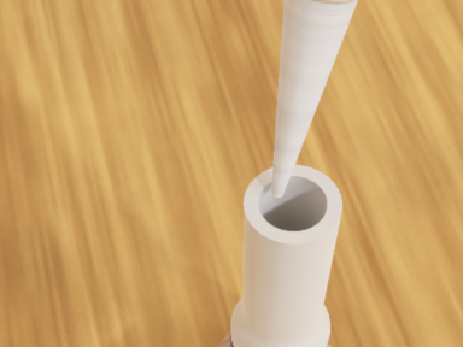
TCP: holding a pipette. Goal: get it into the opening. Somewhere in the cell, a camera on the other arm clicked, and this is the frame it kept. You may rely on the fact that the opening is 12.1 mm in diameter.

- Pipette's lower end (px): (277, 193)
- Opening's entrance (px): (292, 203)
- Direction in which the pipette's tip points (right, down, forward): [-0.12, 0.65, 0.75]
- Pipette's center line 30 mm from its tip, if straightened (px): (286, 57)
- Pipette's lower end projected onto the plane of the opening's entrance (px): (277, 195)

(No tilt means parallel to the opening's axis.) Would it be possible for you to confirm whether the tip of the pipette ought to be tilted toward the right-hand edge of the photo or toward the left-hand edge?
It ought to be tilted toward the right-hand edge.

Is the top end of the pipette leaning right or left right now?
Right

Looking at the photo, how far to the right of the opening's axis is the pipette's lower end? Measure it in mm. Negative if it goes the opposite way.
-2.9

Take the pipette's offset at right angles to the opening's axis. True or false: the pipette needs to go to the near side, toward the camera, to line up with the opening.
True

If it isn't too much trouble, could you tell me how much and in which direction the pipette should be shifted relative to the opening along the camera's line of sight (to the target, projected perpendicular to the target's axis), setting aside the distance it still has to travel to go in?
1.5 mm toward the camera

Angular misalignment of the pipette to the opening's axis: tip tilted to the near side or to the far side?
Near side
